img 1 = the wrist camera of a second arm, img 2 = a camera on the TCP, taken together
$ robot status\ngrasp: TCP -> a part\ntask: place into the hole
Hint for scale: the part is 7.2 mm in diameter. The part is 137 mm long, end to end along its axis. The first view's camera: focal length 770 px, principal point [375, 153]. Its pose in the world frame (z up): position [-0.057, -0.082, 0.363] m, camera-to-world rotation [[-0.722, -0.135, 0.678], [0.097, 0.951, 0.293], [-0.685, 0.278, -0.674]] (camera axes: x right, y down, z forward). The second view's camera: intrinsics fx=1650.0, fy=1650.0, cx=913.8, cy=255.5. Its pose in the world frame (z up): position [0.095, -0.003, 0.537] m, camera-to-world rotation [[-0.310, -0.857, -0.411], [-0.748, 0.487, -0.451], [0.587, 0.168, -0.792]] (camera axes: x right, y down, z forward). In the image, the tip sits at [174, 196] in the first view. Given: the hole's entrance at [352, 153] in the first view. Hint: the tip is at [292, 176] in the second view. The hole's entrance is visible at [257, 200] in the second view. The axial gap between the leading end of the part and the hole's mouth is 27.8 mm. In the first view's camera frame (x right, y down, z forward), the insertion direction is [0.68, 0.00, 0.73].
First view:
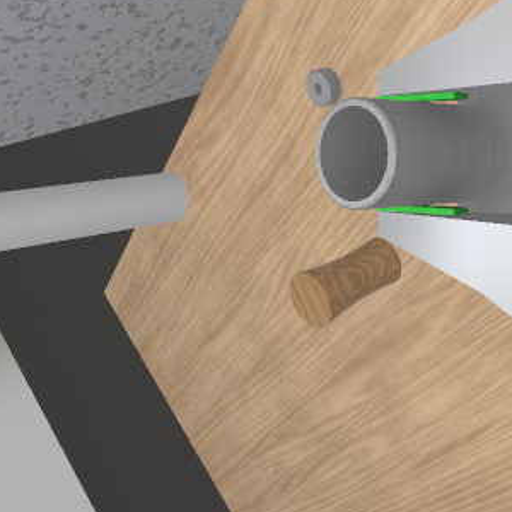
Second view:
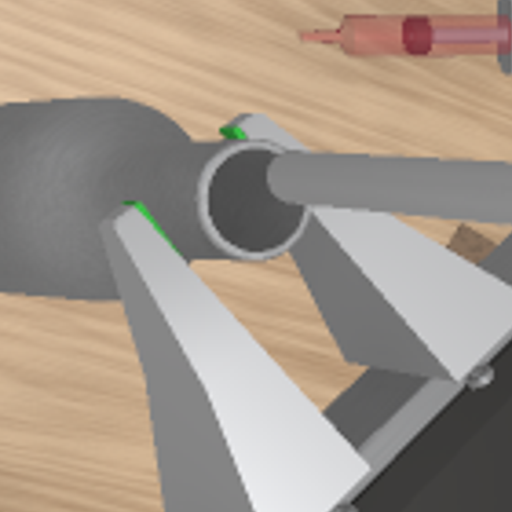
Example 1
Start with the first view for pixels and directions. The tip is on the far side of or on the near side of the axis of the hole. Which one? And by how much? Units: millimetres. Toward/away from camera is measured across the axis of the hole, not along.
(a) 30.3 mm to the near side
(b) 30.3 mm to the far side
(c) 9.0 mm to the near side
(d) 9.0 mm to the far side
d

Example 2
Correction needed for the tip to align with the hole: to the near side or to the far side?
near side

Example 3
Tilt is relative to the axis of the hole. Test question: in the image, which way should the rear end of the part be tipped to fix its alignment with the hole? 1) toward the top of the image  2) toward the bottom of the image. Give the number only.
1

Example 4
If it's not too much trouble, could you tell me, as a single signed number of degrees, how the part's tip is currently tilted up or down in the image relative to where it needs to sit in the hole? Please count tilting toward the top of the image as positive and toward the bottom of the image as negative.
+5°

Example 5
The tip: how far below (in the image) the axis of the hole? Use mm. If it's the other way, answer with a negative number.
5.9
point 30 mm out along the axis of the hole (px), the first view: [195, 153]
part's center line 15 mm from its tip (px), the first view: [74, 210]
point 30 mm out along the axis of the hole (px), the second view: [369, 200]
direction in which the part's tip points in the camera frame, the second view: [-0.72, -0.07, 0.69]
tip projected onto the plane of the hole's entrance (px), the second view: [191, 178]
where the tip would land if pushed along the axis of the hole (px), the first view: [316, 189]

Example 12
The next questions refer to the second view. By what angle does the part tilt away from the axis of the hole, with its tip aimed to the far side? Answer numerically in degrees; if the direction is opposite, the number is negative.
5

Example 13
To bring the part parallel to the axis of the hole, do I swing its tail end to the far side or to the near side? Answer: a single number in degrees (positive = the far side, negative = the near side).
5
